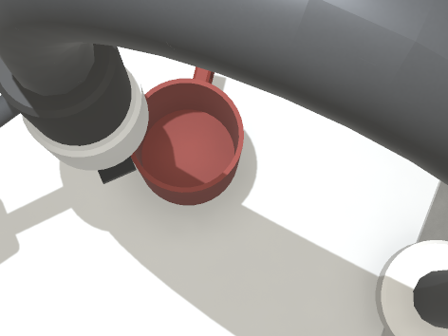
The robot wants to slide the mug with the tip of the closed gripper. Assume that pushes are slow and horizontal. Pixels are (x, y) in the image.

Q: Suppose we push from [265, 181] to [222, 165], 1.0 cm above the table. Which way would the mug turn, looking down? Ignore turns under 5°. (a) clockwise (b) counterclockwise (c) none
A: c
